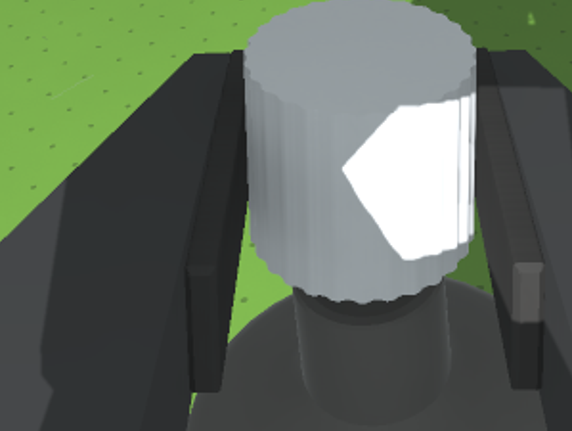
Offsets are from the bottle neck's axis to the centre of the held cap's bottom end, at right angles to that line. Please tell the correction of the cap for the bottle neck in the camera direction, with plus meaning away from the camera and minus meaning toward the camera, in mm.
+2 mm

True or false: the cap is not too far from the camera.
True

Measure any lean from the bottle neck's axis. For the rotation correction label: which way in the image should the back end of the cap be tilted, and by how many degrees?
Left, 4°

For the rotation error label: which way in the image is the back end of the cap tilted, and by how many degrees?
Right, 4°

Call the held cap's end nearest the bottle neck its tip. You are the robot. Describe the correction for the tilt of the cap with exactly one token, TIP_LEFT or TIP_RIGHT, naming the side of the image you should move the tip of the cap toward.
TIP_RIGHT
